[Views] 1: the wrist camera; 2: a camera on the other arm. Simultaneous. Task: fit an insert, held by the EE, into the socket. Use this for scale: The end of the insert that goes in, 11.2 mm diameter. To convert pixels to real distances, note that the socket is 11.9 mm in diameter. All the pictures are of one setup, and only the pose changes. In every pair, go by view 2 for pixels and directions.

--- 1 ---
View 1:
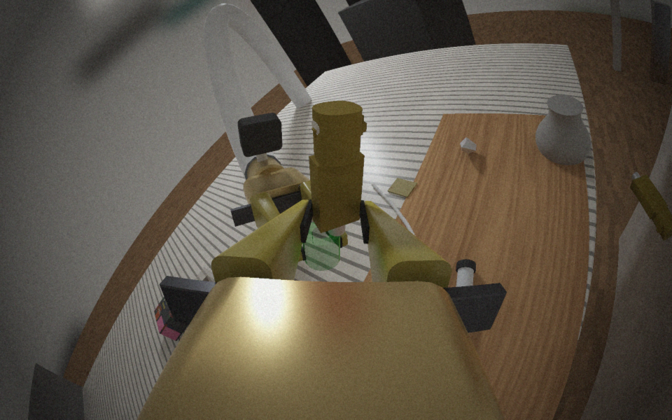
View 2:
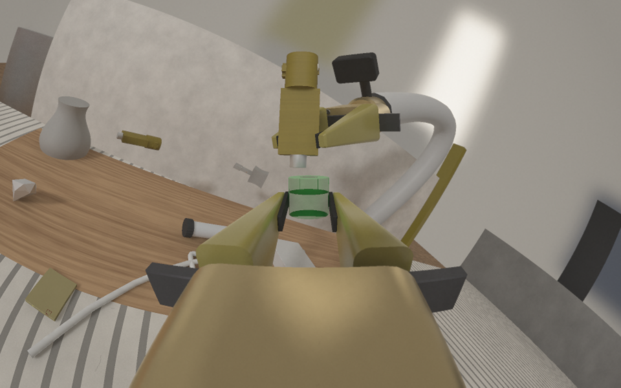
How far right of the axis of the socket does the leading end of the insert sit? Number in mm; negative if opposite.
-7.0
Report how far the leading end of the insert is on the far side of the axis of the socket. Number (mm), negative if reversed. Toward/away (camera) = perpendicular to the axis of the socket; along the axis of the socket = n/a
+8.4
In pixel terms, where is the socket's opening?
(308, 177)

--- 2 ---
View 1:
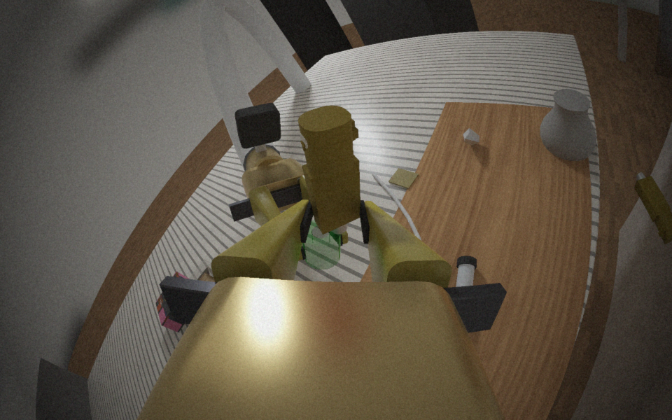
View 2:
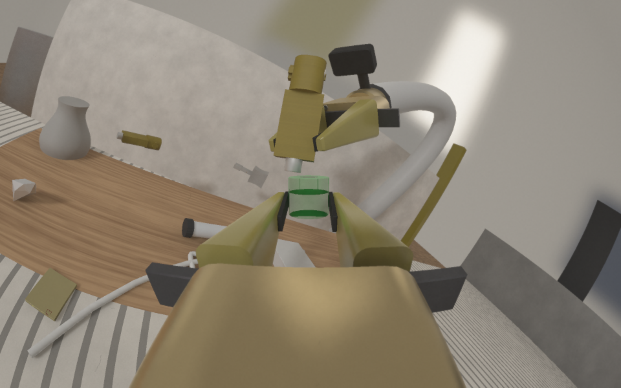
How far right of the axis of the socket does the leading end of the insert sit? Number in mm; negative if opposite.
-10.6
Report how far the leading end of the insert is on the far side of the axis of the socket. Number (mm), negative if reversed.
+5.0
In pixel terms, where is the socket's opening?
(308, 177)

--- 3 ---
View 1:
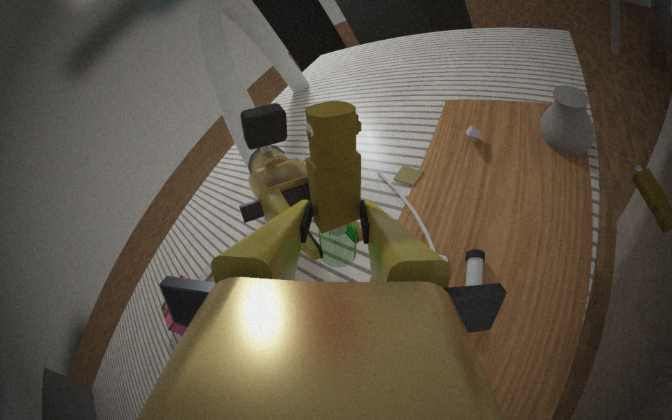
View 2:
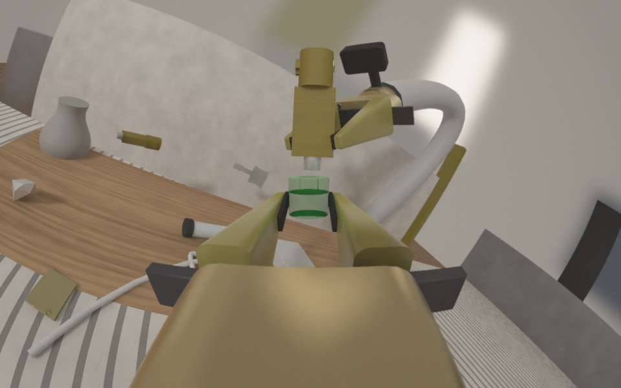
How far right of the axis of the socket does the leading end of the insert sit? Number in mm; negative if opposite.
+2.0
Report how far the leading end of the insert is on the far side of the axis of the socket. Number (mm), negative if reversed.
+3.6
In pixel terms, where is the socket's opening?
(308, 177)

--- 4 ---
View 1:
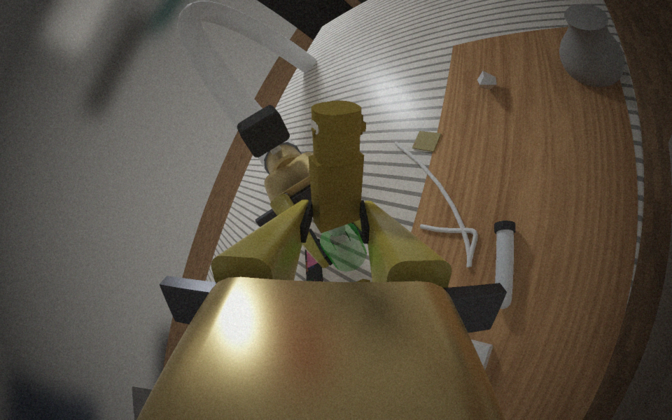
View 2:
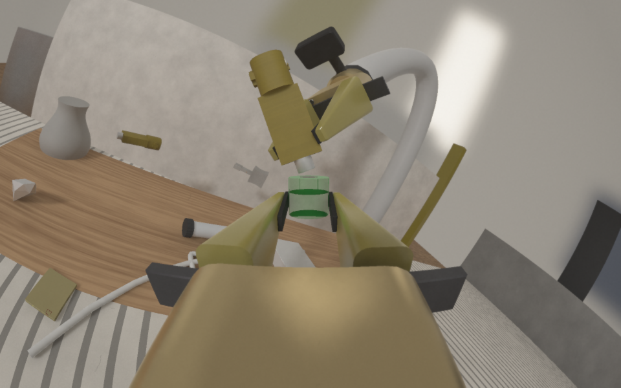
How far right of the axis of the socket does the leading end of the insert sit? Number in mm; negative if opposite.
-1.2
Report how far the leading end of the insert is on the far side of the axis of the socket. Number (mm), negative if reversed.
-2.2
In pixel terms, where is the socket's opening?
(308, 177)
